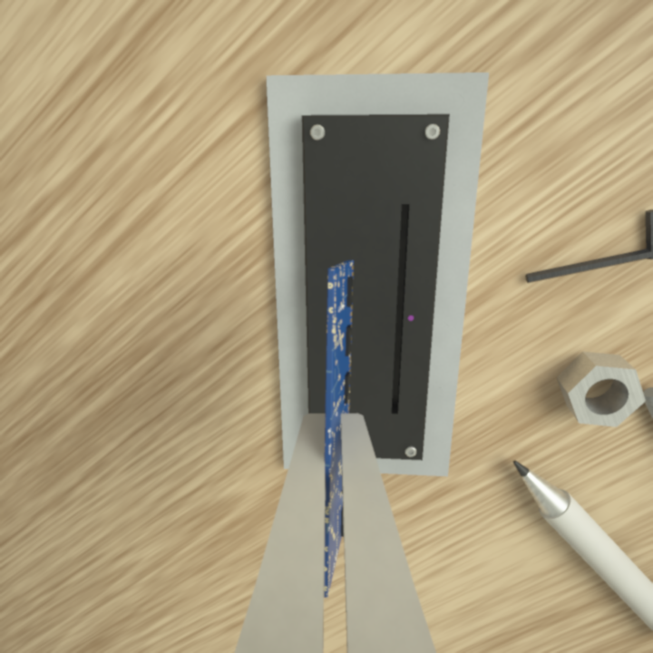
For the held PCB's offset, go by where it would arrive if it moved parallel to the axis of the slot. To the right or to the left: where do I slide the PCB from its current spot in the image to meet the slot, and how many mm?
To the right, 19 mm

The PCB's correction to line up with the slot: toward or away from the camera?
Toward

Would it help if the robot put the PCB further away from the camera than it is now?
No

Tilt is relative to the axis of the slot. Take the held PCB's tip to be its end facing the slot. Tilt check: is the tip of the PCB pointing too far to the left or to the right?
right

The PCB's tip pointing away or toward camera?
away
